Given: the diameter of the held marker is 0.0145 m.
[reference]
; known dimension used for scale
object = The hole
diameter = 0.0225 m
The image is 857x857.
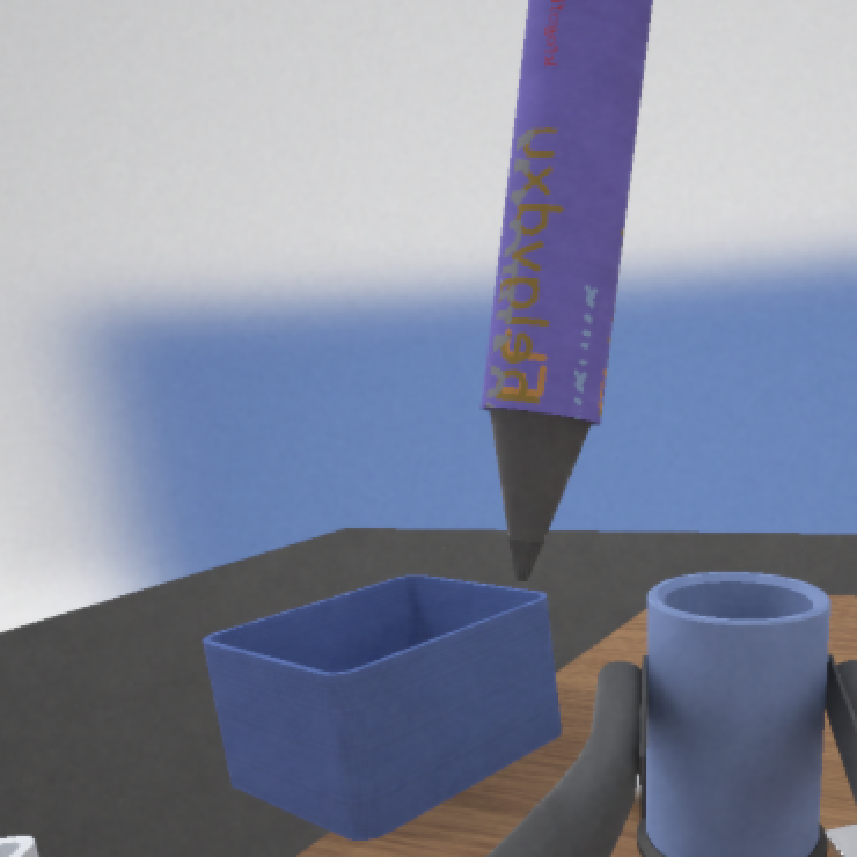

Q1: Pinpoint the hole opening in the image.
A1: (738, 594)

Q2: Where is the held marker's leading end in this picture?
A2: (521, 580)

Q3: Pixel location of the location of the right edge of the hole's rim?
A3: (812, 594)

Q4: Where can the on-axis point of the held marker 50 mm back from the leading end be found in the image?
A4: (570, 169)

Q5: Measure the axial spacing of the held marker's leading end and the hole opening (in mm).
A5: 8 mm

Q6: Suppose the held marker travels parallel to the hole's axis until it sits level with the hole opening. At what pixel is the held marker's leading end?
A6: (523, 645)

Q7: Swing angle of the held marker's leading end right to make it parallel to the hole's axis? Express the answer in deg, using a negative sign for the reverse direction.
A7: 7

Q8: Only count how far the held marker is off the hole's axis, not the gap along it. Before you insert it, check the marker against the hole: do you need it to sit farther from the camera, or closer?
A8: Farther

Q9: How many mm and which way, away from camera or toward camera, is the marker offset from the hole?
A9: 23 mm toward the camera.

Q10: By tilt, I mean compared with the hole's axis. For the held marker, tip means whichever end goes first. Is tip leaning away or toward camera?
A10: toward

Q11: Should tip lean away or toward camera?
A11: away

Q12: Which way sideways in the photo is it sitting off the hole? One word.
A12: left

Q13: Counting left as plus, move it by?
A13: -29 mm
